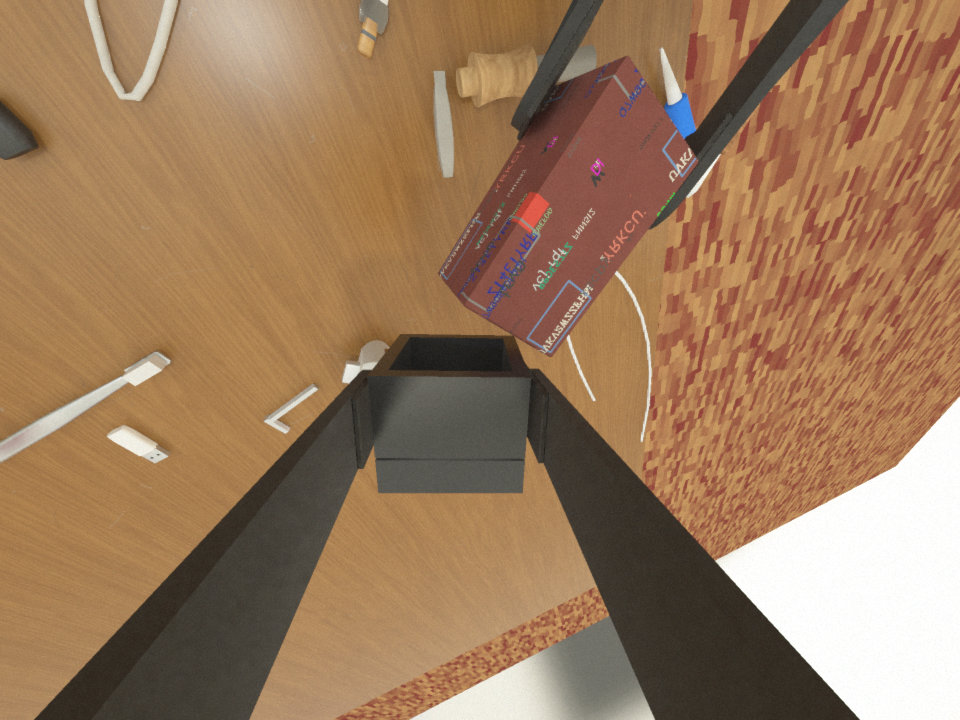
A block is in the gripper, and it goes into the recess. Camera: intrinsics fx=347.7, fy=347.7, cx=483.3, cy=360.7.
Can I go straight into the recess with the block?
No. Tilt the block's rear end 33° to the left and 2° nearer to the camera, pivoting on its leading end. Twist it 20° clockwise, as seen from its rear end. Shift the block 13 mm to the left and 4 mm nearer to the camera. Then guide it straight in.

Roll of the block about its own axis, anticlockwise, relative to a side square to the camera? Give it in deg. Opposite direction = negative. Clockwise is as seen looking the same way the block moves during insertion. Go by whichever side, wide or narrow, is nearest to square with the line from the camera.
28

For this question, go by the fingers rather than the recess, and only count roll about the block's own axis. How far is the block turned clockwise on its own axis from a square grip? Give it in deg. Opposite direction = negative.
-20
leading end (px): (491, 314)
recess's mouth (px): (454, 351)
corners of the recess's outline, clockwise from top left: (410, 337), (503, 338), (512, 371), (388, 370)
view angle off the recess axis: 72°
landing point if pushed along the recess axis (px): (490, 349)
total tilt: 33°
